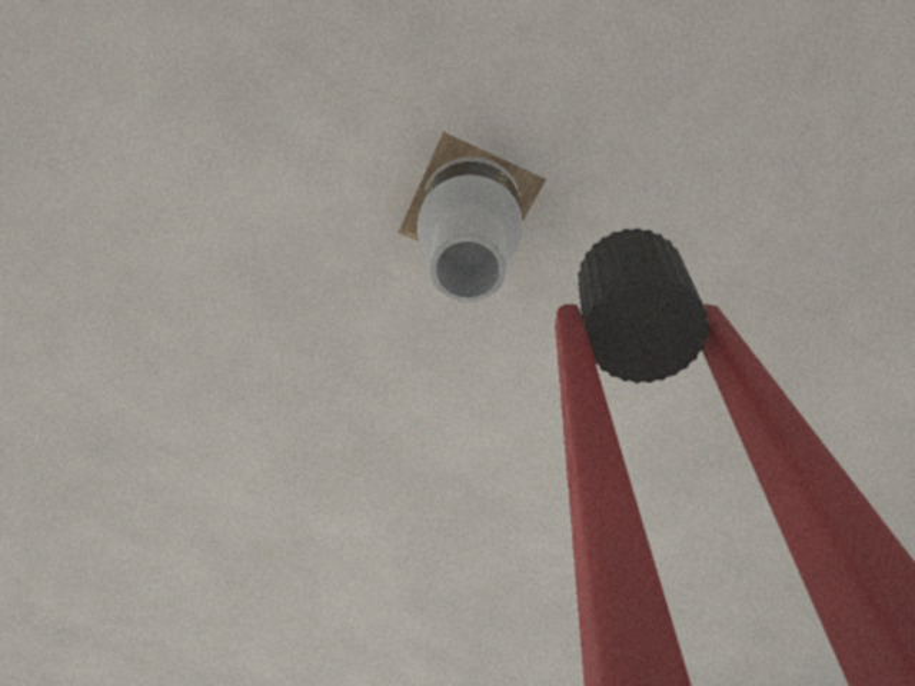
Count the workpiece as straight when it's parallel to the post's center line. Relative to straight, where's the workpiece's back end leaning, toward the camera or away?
It's leaning toward the camera.

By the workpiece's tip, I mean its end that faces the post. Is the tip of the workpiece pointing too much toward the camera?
No

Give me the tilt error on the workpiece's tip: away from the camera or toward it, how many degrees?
Away from the camera, 5°

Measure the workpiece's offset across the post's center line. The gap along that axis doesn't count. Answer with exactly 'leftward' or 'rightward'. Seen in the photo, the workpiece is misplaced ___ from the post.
rightward

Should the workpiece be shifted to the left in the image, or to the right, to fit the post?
It should be shifted to the left.

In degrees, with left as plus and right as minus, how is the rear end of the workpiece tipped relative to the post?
+3°

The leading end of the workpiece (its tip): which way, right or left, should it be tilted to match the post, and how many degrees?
Left, 3°

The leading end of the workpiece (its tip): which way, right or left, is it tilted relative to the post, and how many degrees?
Right, 3°
